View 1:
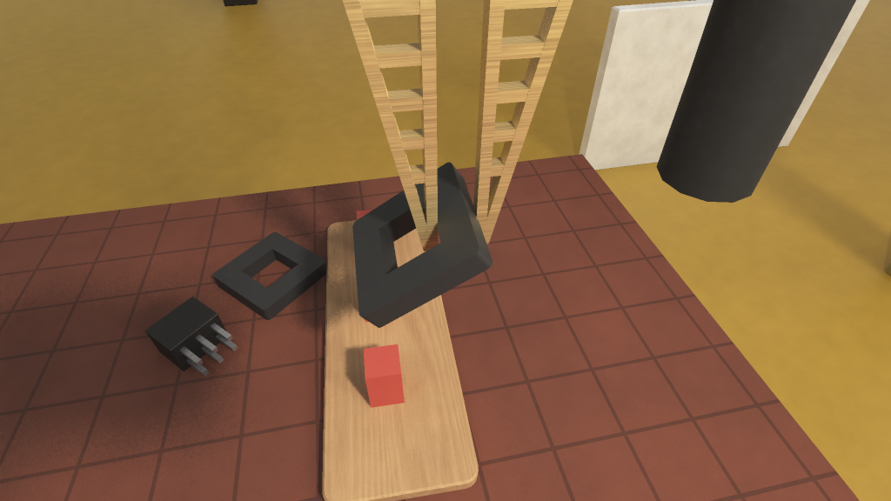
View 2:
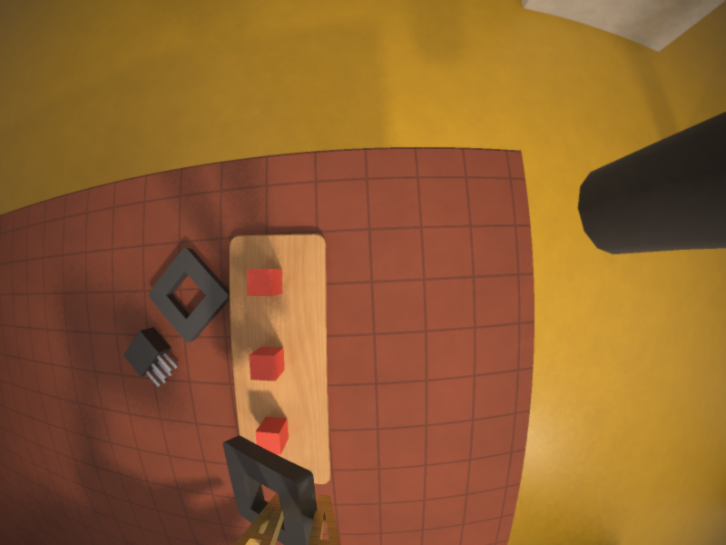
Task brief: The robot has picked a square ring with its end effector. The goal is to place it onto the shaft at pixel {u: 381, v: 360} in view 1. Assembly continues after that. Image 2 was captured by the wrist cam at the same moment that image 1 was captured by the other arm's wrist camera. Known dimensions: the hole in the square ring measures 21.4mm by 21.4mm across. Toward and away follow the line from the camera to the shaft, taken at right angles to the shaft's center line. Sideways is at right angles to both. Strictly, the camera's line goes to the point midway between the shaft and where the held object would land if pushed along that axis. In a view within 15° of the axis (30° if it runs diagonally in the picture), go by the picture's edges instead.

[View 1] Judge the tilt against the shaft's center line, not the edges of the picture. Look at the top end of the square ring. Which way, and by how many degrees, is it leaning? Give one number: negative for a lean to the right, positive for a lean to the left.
+33°
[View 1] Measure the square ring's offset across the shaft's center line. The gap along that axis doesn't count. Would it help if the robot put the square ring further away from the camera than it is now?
No
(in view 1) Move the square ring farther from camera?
No
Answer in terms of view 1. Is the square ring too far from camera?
Yes
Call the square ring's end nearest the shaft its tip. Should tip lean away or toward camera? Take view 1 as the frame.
toward
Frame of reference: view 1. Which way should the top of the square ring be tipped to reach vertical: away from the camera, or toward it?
away
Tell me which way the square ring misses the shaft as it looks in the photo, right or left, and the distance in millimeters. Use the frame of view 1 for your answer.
Right, 19 millimeters
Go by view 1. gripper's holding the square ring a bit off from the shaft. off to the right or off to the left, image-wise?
to the right
